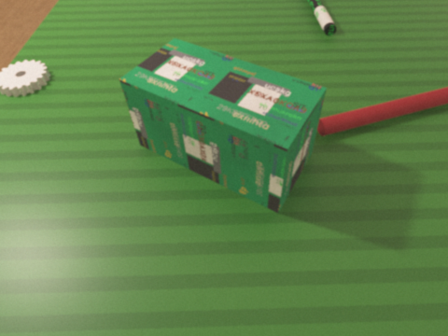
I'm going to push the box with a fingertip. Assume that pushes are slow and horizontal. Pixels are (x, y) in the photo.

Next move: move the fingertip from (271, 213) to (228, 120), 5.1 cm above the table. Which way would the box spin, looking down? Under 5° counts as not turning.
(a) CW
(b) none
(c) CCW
c
